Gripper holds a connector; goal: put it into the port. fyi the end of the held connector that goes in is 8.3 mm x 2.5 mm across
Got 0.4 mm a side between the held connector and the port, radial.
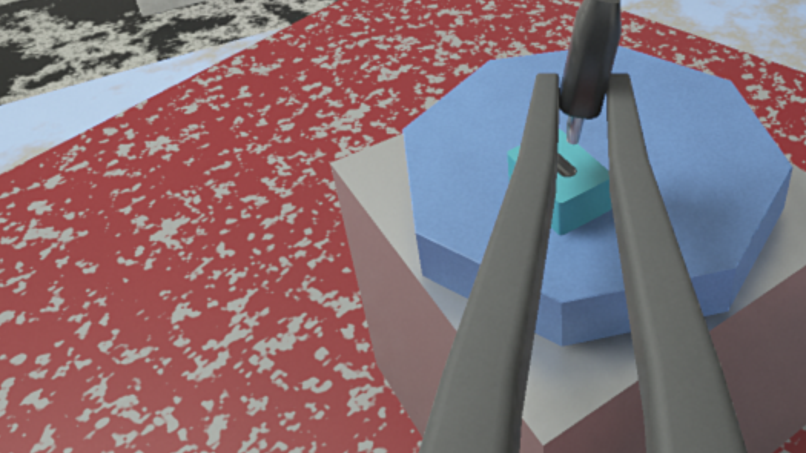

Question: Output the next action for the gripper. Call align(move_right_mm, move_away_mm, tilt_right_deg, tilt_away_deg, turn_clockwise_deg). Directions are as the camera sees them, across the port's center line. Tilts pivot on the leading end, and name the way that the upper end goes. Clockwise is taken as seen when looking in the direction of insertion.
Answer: align(-2.7, 1.0, -11, -3, -37)

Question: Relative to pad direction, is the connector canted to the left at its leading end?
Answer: Yes
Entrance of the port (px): x=559, y=163
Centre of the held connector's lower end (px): x=572, y=133
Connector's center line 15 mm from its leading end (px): x=587, y=69
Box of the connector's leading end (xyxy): [566, 120, 578, 145]
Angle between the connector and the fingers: 92°
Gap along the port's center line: 8.9 mm
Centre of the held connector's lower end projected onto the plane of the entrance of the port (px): x=572, y=166
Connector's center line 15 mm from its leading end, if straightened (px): x=572, y=70
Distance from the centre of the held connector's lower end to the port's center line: 2.9 mm
